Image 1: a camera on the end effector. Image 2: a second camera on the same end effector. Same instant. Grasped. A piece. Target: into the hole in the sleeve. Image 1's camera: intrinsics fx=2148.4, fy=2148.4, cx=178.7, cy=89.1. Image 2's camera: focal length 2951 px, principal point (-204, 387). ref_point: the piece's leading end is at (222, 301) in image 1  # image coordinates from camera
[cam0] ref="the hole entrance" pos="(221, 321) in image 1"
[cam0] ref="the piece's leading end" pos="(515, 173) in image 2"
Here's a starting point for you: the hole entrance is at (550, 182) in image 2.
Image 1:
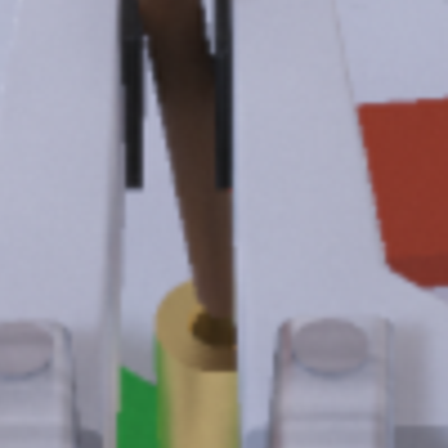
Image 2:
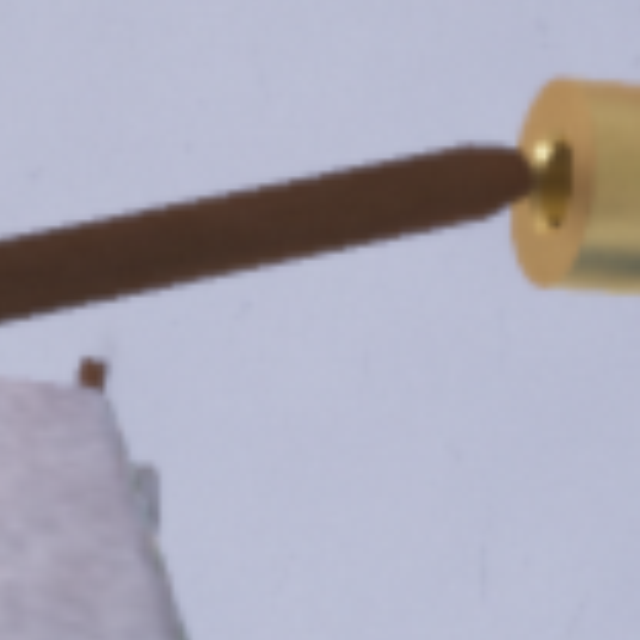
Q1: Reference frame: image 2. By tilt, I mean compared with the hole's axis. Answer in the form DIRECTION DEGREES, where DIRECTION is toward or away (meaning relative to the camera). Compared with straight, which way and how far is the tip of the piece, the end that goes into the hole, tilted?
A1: away 16
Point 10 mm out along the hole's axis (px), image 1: (221, 249)
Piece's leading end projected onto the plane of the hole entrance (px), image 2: (547, 176)
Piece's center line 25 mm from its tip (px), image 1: (202, 186)
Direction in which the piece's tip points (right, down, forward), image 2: [0.91, -0.20, 0.37]
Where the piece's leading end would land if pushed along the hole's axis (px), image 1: (222, 316)
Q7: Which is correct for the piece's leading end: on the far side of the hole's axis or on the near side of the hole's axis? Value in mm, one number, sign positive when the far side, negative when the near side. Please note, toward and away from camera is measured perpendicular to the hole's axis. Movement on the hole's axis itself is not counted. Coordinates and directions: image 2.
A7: 1
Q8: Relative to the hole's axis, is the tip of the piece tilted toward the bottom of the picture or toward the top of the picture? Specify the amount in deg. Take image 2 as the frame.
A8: 14° up
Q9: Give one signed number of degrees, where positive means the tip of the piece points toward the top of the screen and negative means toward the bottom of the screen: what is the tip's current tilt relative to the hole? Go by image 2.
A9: 14
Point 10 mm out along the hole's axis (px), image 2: (398, 170)
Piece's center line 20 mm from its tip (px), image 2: (244, 230)
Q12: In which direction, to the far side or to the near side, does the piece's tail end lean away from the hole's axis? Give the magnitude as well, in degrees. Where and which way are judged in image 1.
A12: 20° to the near side
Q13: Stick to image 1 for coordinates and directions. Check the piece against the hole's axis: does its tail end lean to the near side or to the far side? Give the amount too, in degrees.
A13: 20° to the near side
